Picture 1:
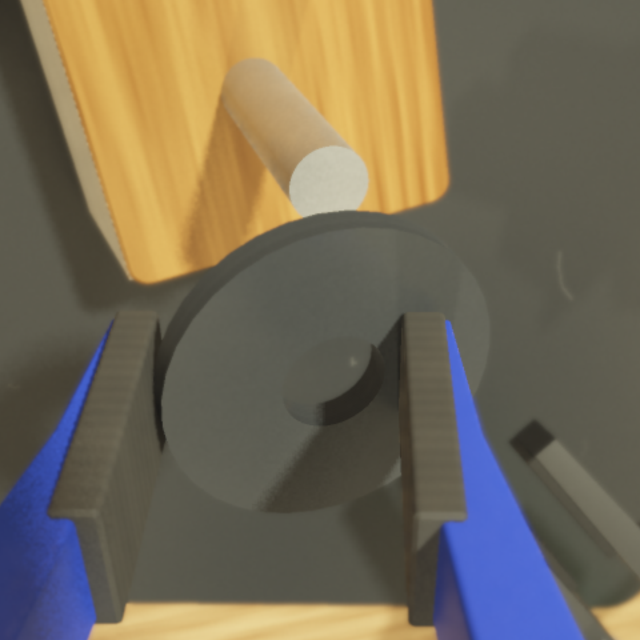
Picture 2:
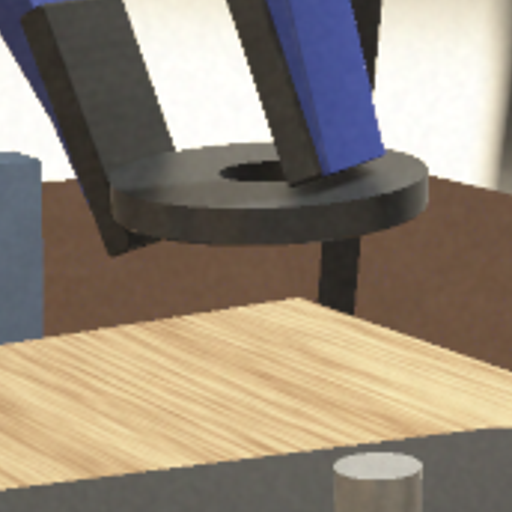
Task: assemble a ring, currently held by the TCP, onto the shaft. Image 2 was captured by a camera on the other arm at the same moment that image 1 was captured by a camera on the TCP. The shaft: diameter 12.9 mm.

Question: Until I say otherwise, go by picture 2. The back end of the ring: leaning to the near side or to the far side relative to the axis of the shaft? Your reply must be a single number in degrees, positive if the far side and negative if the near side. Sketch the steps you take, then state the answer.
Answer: If it were straight, the ring would be seen about 82° from end-on
It's seen about 77° from end-on
Its back end leans 82 - 77 = 5° to the near side, so its leading end points to the far side
Answer: -5

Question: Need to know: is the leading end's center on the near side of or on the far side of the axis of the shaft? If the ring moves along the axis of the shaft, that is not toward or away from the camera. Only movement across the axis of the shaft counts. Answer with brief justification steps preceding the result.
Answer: Picture 2: leading end at [270, 206], shaft at [377, 465]
Picture 1: leading end at [321, 361], shaft at [329, 185]
Let g be the gap along the axis, d the offset away from picture 2's camera, and s the offset to the right in picture 2
s ≈ -14.5 mm
In picture 2 it looks 35.1 mm out along the axis: 0.95 g + 0.31 d + 0.01 s = 35.1
In picture 1 it looks 16.5 mm out along the axis: 0.48 g - 0.88 d - 0.01 s = 16.5
Solving: g = 36.6 mm, d = 1.4 mm
Answer: far side

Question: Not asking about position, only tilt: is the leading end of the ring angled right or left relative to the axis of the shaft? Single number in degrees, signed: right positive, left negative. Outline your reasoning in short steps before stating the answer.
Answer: Leading end at [270, 206]
10 mm back along its center line: [266, 129]
If it were straight, that would be at [267, 128]
The difference has a component of 0.2 px left
At about 7.52 px/mm, that's 0.2 / 7.52 = 0.0 mm
Its back end leans asin(0.0 / 10) = 0° that way
Answer: 0

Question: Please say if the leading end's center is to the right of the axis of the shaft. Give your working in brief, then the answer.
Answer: Leading end at [270, 206], shaft at [377, 465]
Gap along the axis ≈ 36.6 mm
Pushed straight on, it lands at [278, 464]
Its miss has a component of 99.1 px left
Scale that way ≈ 6.82 px/mm
Offset = 99.1 / 6.82 = 14.5 mm
Answer: no
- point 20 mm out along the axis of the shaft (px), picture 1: [372, 240]
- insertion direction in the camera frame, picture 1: [-0.32, -0.50, 0.80]
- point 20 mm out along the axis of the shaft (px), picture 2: [377, 328]
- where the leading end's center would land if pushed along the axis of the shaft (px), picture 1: [252, 239]

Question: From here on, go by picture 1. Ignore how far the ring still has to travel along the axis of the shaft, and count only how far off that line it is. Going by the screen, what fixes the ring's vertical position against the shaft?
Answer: Bring it higher

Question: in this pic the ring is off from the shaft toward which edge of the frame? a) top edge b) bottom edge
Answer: b
